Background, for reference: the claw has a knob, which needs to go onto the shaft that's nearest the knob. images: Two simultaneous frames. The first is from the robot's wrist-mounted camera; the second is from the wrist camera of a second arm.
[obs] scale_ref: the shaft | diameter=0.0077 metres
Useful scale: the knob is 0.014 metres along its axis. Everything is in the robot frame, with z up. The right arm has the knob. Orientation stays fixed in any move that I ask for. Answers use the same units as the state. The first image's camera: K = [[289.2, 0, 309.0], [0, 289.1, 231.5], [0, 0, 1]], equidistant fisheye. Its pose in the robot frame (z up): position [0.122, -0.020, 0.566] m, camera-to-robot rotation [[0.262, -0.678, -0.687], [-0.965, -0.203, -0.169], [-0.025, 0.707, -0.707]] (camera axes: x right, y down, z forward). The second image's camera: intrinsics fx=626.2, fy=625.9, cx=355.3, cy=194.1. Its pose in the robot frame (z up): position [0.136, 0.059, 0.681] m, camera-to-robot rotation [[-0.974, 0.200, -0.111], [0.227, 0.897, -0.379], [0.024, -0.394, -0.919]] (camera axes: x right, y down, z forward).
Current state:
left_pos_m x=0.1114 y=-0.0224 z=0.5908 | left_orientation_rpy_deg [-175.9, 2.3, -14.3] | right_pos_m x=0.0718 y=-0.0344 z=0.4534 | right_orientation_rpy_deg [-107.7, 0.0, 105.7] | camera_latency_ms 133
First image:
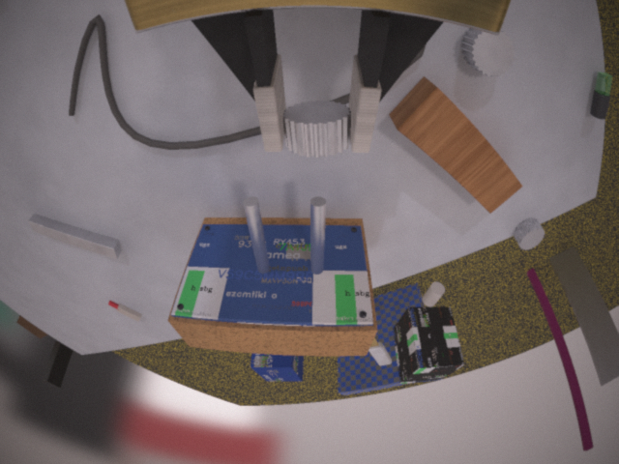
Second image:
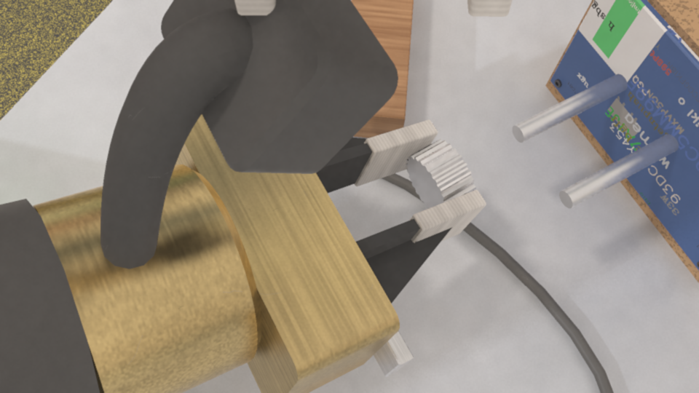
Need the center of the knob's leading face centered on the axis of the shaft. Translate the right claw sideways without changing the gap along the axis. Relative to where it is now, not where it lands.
x=0.0001 y=-0.0003 z=0.0043

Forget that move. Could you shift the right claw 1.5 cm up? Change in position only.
x=0.0000 y=0.0000 z=0.0150
